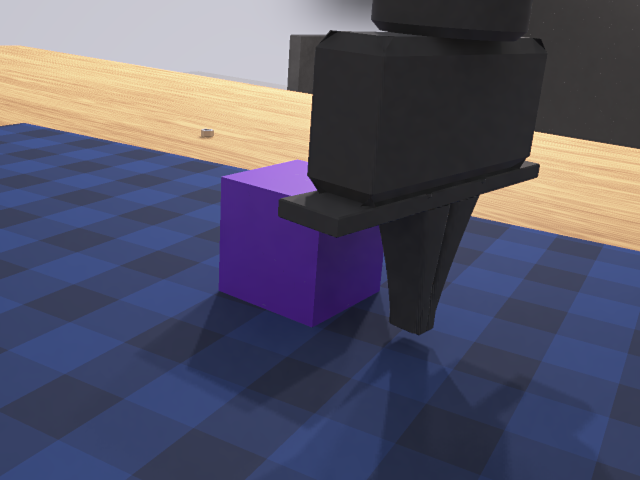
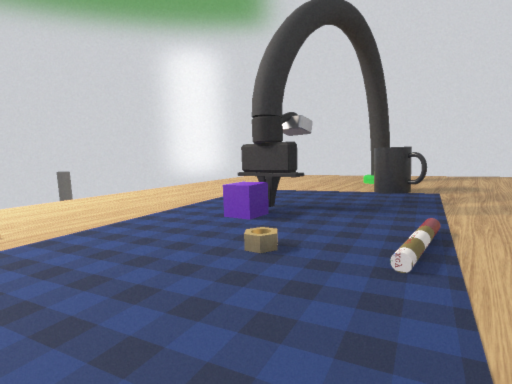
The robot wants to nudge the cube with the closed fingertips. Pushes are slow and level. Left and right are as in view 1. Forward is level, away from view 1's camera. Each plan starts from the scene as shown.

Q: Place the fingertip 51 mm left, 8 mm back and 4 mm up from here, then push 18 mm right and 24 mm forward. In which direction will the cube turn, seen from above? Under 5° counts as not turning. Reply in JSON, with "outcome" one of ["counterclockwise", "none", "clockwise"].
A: {"outcome": "counterclockwise"}

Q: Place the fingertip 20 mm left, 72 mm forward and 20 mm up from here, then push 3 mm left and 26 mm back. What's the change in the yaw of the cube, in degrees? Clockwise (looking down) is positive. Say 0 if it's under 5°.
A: 17

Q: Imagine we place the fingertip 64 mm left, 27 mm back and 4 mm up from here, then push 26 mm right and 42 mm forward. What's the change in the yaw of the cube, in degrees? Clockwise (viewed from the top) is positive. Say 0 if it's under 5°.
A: -19

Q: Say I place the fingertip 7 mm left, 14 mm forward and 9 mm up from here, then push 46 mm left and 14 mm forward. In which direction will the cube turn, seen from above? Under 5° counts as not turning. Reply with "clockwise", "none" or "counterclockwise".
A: clockwise

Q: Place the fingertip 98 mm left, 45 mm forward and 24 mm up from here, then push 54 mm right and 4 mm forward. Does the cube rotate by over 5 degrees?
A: Yes

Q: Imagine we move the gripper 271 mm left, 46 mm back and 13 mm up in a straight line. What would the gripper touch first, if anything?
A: The cube

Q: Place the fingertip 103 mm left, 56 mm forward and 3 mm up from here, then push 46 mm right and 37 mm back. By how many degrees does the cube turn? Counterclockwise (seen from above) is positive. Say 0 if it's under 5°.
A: 39

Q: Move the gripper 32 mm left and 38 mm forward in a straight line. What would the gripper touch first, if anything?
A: The cube
